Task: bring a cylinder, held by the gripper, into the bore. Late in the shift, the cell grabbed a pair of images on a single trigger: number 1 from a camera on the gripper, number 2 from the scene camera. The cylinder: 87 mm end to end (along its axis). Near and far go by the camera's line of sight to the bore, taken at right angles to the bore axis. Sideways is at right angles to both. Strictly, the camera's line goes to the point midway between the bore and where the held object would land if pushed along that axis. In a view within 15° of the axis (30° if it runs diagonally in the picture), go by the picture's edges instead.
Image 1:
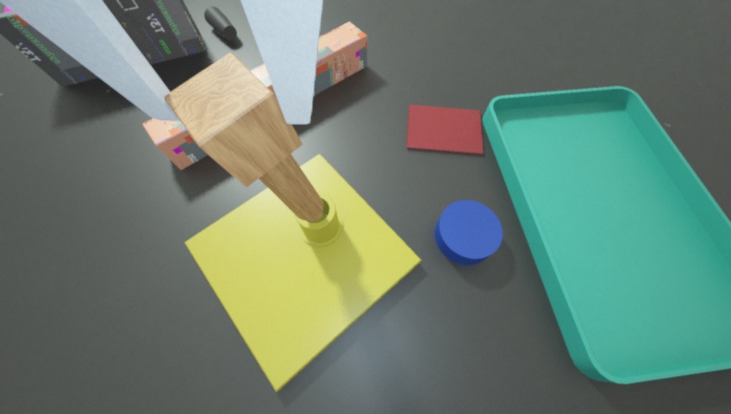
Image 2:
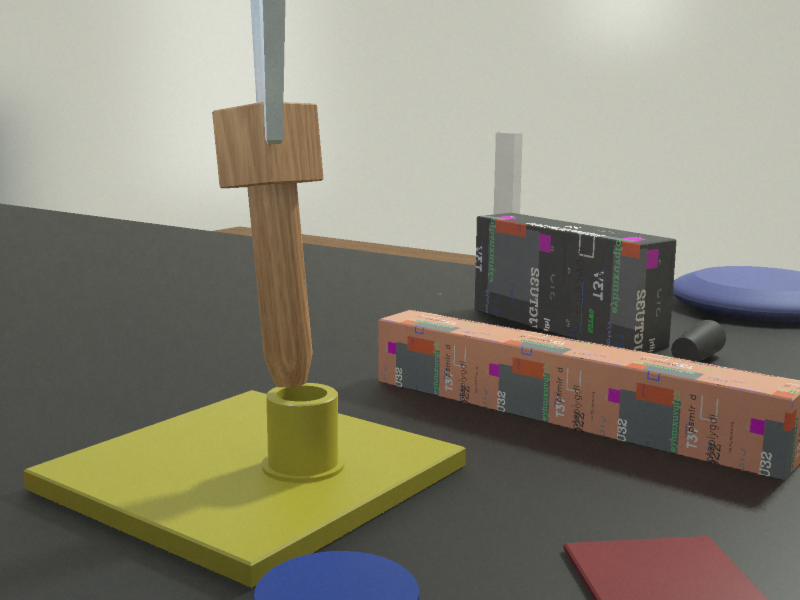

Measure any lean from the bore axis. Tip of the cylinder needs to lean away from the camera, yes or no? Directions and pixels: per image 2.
Yes

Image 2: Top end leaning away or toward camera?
away

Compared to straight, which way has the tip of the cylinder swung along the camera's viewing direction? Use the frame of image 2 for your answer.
Toward the camera

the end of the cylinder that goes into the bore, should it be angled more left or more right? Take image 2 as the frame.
left

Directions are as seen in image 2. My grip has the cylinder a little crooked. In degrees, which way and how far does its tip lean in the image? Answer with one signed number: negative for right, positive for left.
-4.2°

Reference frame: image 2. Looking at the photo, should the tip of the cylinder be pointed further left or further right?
It should be pointed further left.

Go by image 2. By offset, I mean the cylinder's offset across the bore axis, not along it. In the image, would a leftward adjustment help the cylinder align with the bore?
No
